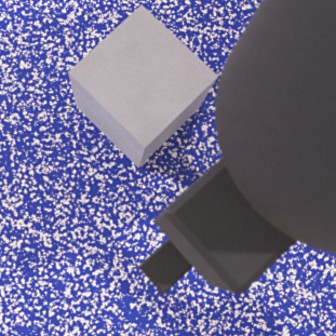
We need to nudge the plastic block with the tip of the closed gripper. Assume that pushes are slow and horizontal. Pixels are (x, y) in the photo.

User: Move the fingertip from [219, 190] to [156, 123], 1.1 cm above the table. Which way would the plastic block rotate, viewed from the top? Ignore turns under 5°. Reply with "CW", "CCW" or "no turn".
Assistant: no turn
